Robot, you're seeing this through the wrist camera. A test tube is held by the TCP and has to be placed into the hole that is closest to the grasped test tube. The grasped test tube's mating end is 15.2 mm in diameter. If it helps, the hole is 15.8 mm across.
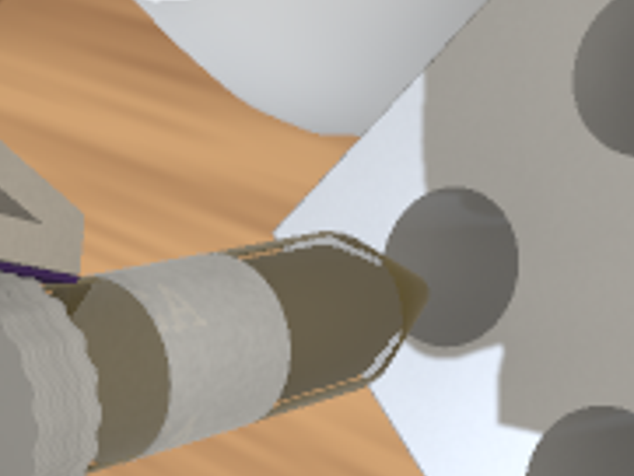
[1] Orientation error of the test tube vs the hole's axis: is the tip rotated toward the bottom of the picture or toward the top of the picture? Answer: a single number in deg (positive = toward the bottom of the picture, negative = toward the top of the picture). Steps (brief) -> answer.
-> Tip at [412, 292]
50 mm back along its center line: [60, 380]
If it were straight, that would be at [33, 257]
The difference has a component of 118.1 px toward the bottom of the picture
At about 12.74 px/mm, that's 118.1 / 12.74 = 9.3 mm
Its rear end leans asin(9.3 / 50) = 11° that way, so its tip points toward the top of the picture
Answer: -11
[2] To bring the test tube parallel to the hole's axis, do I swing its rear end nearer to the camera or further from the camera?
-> Further
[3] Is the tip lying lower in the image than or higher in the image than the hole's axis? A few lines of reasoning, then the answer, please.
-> Tip at [412, 292], hole at [447, 267]
Gap along the axis ≈ 1.6 mm
Pushed straight in, it lands at [422, 293]
Its miss has a component of 28.5 px toward the bottom of the picture
Scale that way ≈ 10.15 px/mm
Offset = 28.5 / 10.15 = 2.8 mm
Answer: Lower
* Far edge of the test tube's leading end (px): [396, 290]
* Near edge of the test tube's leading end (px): [429, 293]
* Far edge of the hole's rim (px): [382, 261]
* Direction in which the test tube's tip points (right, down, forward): [0.71, -0.16, 0.69]
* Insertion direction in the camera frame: [0.75, 0.03, 0.66]
